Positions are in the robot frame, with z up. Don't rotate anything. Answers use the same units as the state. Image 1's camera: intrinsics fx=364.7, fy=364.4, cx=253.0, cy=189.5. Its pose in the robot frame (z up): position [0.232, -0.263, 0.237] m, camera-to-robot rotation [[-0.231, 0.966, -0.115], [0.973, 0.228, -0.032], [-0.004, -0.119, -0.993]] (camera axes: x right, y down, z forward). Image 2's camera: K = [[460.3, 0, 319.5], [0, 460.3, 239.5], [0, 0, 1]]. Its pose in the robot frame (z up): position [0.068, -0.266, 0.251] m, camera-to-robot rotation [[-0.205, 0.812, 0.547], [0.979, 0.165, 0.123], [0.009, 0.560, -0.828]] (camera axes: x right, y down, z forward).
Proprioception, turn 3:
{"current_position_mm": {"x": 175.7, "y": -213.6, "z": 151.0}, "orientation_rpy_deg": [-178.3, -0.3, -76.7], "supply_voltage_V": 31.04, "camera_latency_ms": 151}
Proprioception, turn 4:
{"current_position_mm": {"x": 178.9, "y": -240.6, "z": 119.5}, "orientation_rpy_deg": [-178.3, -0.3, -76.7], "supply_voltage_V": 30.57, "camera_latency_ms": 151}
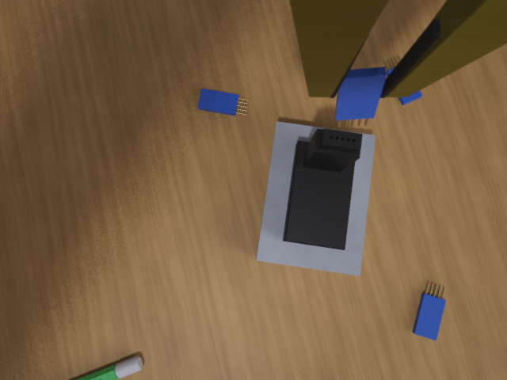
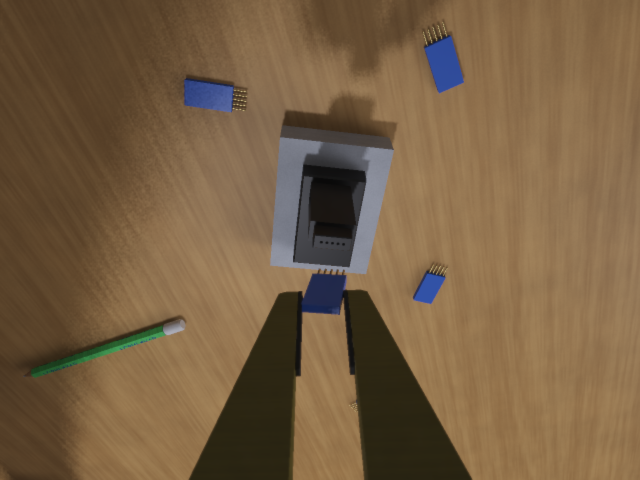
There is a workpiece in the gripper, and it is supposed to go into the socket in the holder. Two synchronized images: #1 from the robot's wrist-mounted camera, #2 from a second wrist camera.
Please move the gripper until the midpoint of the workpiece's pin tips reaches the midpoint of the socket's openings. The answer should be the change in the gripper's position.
{"x": -0.1, "y": 0.9, "z": -19.8}
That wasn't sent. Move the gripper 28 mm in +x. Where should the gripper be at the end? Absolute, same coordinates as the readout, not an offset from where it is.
{"x": 206.9, "y": -240.6, "z": 119.5}
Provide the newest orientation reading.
[-178.3, -0.3, -76.7]
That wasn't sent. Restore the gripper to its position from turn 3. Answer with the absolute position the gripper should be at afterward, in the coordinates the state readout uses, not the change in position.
{"x": 175.7, "y": -213.6, "z": 151.0}
